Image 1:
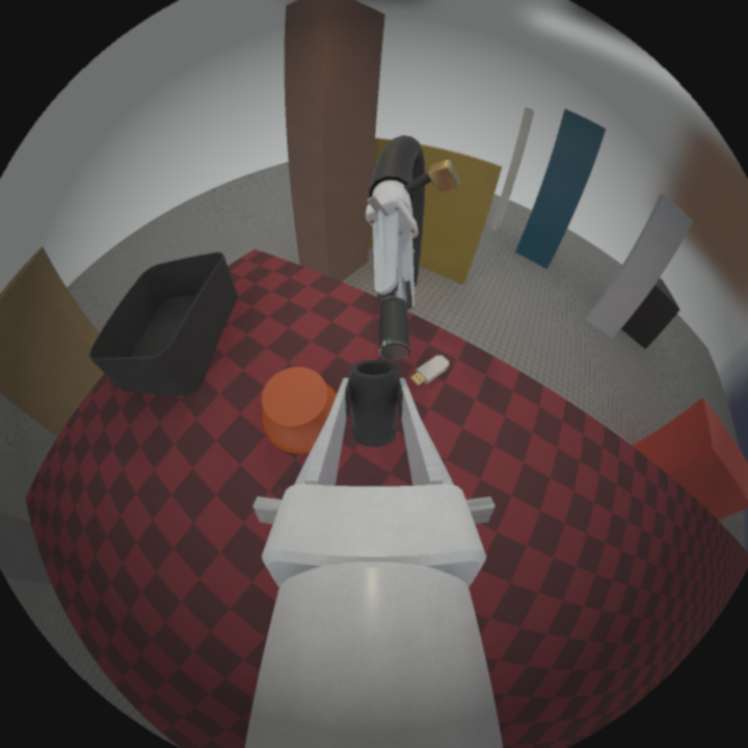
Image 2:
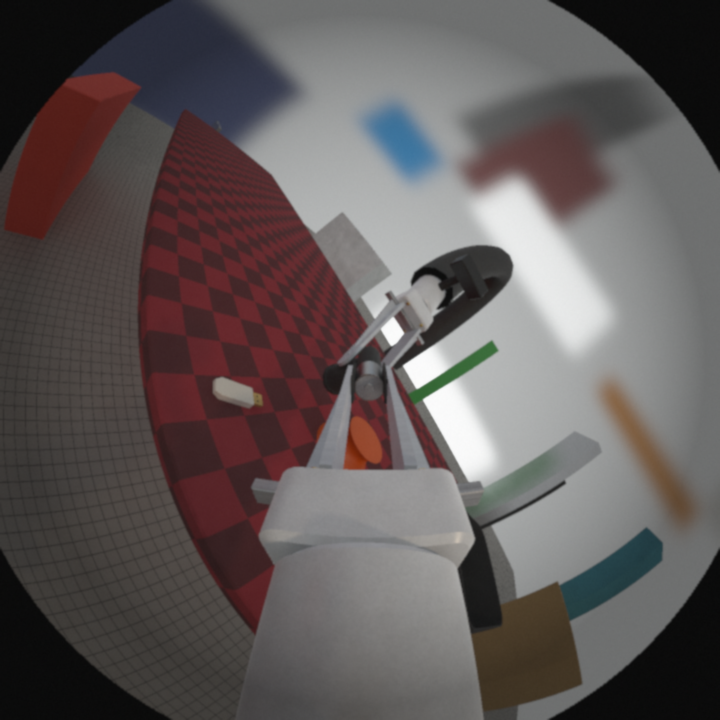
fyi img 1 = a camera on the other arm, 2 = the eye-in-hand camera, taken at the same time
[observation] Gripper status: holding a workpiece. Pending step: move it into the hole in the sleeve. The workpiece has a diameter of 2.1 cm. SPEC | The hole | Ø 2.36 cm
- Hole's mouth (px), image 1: [373, 367]
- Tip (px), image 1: [394, 353]
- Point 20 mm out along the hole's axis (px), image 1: [373, 340]
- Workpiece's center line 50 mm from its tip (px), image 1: [393, 300]
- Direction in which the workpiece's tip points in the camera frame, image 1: [-0.03, 0.87, -0.49]
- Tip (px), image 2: [369, 356]
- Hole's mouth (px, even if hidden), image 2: [367, 371]
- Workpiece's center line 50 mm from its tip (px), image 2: [369, 376]
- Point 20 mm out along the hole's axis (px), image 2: [381, 368]
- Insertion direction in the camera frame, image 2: [-0.64, 0.20, 0.74]
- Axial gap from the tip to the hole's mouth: 11.9 mm
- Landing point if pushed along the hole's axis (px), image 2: [361, 359]
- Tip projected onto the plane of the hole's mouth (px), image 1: [394, 369]

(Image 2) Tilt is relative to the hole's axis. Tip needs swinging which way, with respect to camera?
Toward the camera.

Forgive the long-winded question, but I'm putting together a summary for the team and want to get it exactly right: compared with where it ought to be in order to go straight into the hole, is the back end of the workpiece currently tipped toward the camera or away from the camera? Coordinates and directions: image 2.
Toward

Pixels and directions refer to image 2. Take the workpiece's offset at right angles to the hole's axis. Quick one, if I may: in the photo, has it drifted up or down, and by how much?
Up, 13.8 mm

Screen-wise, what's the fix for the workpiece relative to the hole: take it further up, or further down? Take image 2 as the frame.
Take it further down on the screen.

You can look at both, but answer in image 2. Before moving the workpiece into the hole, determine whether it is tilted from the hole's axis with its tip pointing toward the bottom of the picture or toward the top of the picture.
Up

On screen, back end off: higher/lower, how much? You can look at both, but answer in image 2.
Lower, 19°
